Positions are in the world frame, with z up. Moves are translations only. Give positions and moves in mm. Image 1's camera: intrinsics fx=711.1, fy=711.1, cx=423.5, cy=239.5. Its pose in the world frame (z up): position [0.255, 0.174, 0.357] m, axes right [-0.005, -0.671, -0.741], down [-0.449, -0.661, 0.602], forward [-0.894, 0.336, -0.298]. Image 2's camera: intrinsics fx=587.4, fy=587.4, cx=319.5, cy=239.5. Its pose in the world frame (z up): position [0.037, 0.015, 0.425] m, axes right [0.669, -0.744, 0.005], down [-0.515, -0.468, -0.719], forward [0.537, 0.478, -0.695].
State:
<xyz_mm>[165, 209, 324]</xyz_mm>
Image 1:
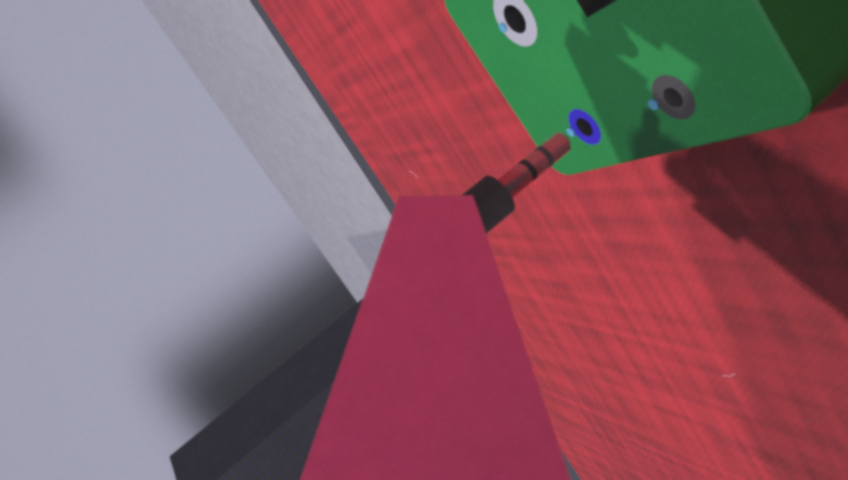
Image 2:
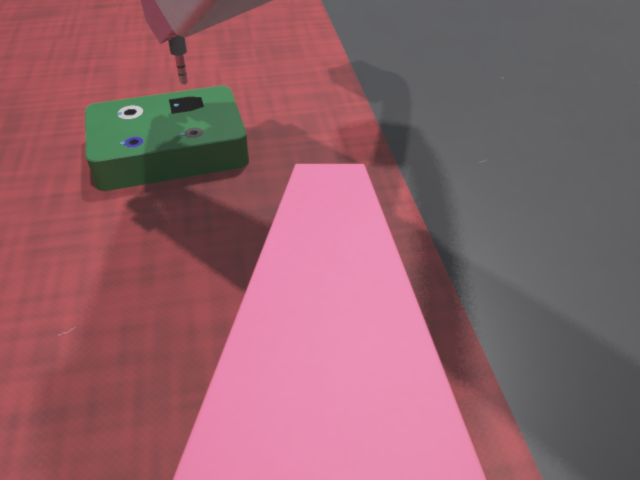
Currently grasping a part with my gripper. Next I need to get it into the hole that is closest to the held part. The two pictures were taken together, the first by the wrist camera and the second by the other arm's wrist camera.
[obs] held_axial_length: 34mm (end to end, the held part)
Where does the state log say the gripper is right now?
[165, 209, 324]

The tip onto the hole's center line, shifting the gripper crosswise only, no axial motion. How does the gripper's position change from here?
[-3, -5, 0]
